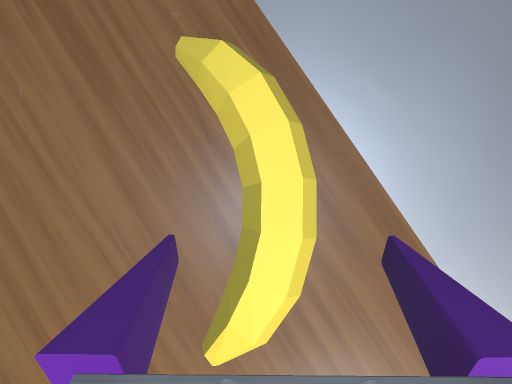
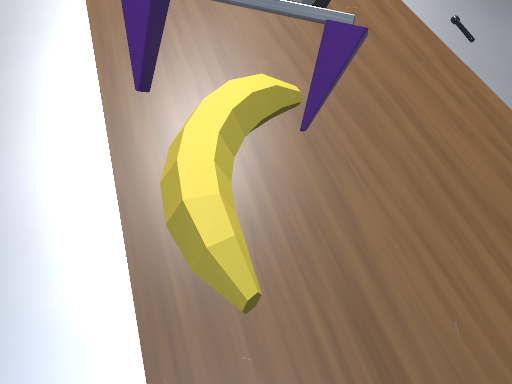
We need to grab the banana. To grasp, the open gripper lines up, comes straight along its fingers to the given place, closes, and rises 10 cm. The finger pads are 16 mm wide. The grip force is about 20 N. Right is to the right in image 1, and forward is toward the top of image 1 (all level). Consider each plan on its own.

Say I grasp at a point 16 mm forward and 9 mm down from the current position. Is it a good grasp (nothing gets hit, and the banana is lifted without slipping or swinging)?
Yes

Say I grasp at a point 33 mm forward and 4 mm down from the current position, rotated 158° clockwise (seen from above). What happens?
It's held firmly, and lifts cleanly.

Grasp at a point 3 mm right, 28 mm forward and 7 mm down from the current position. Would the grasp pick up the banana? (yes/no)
yes
